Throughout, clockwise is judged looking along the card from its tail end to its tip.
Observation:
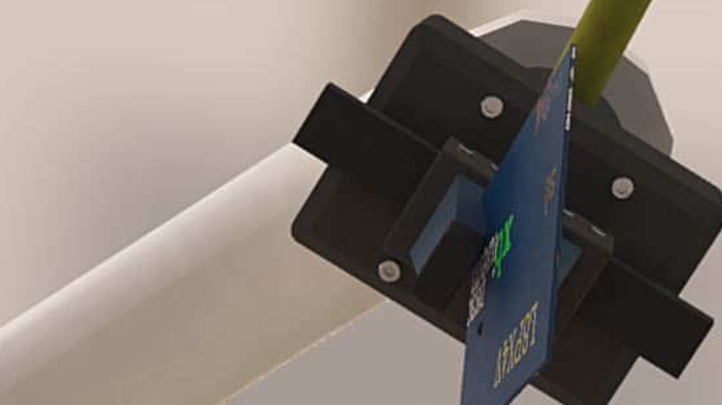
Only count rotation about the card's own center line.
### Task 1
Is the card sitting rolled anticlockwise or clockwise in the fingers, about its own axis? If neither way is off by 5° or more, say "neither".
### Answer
clockwise
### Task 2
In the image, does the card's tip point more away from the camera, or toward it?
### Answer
toward
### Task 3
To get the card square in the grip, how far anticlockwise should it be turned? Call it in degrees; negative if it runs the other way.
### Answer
25
